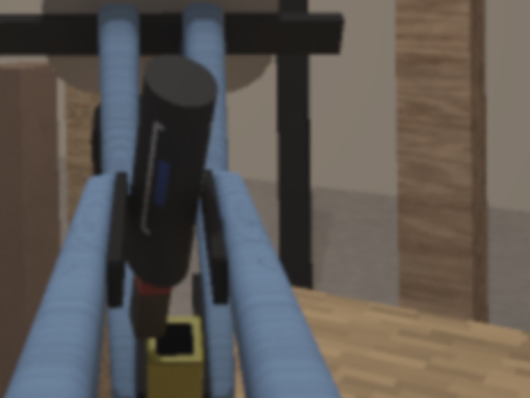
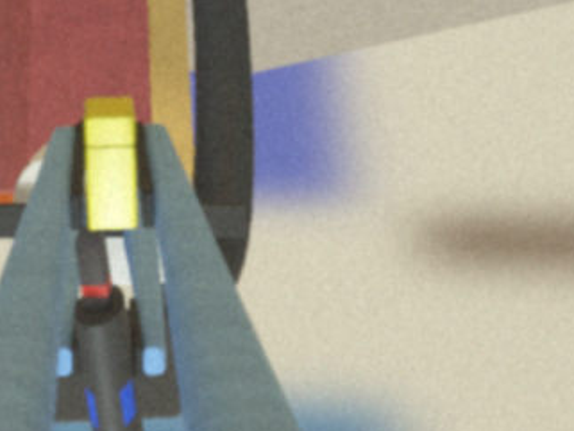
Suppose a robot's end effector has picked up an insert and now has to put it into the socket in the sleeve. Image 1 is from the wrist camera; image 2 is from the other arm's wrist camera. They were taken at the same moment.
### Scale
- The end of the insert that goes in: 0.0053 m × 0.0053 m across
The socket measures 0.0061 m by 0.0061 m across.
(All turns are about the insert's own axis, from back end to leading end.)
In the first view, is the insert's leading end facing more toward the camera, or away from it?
away
